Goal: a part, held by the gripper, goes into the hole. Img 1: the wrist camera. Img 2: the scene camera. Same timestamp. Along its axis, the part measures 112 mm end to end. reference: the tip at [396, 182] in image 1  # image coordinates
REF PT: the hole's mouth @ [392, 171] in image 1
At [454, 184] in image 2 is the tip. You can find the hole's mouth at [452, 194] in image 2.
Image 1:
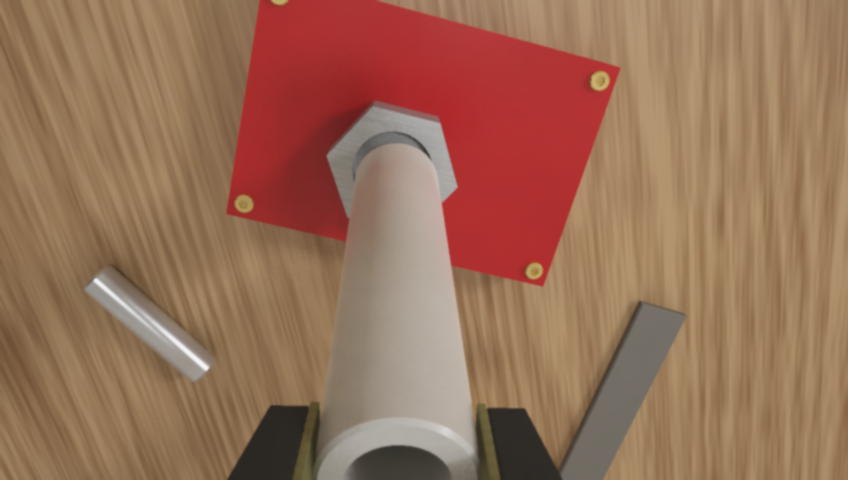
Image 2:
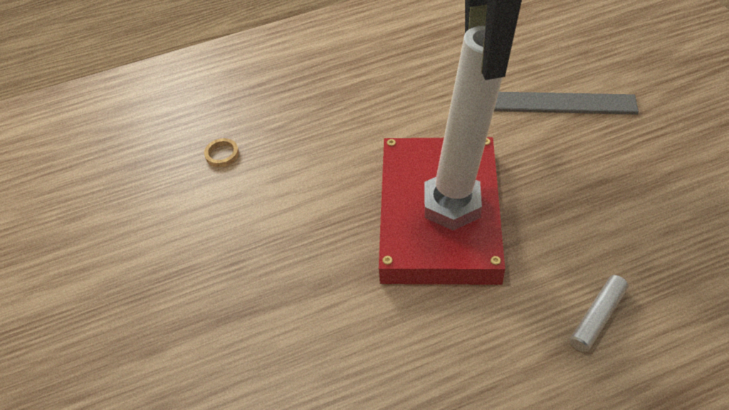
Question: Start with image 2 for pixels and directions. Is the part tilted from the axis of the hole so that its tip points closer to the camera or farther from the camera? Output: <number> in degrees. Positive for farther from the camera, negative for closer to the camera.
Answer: -3
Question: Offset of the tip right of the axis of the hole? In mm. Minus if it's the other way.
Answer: 0.8
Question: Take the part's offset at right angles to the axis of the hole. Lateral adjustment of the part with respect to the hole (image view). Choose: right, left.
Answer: Left
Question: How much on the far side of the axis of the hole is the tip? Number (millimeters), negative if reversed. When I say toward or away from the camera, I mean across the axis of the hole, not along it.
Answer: 1.6
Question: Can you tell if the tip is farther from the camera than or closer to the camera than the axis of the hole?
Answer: farther
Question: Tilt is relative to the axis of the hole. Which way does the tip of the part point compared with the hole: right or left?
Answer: Left
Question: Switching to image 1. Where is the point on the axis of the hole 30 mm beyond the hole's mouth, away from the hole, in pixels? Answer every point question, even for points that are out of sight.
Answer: [390, 200]
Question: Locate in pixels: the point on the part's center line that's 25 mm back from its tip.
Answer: [396, 219]
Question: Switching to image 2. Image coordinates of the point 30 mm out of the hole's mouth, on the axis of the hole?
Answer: [454, 162]
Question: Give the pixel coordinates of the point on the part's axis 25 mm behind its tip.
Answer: [460, 156]
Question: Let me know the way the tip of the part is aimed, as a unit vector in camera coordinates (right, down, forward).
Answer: [-0.06, 0.65, 0.75]
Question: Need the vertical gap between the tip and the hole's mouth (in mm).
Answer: 8.0
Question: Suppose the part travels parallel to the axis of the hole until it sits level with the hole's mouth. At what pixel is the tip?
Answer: [454, 192]
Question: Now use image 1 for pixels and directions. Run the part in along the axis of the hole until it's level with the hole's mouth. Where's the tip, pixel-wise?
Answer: [396, 175]
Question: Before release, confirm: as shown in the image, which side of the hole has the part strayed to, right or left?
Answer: Right
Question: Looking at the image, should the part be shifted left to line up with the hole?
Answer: Yes
